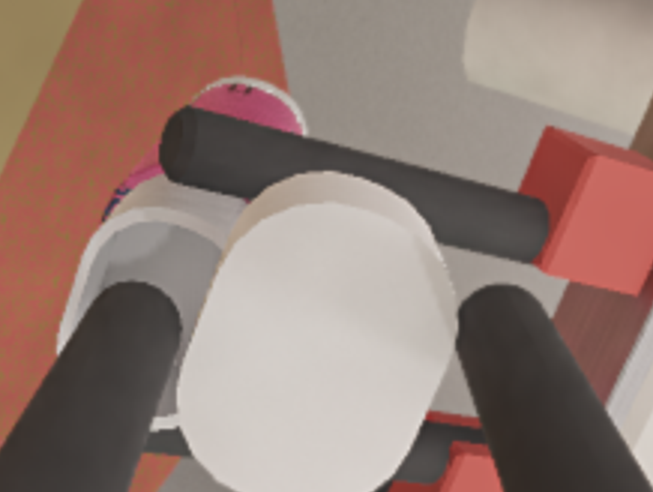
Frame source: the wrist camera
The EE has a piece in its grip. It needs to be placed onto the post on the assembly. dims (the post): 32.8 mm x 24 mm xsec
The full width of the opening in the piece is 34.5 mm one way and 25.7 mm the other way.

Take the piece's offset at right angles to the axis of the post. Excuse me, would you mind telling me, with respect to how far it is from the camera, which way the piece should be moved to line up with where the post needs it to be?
Farther from the camera

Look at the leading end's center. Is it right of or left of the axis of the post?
right

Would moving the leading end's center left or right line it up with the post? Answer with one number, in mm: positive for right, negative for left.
-20.2

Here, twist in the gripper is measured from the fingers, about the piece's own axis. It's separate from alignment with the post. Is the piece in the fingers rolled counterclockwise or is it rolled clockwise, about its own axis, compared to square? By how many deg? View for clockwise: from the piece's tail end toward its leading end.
clockwise, 22°

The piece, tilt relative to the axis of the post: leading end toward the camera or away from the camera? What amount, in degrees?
away, 3°

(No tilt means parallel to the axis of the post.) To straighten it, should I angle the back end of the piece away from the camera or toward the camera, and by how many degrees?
Away from the camera, 3 degrees

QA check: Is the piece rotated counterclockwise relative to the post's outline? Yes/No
No

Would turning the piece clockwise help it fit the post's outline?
No.

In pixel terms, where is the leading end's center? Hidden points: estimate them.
(316, 313)

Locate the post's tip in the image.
(153, 321)

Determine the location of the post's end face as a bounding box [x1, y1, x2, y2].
[58, 208, 250, 428]

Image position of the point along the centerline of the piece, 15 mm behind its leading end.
(316, 349)

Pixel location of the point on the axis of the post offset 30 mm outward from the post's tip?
(110, 406)

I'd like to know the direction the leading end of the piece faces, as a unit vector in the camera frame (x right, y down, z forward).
[-0.01, -0.29, 0.96]

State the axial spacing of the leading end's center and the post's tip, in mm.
11.0 mm

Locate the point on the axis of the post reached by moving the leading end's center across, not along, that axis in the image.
(139, 349)

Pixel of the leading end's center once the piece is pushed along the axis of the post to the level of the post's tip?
(320, 287)

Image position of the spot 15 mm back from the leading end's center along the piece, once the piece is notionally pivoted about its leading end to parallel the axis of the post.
(310, 354)
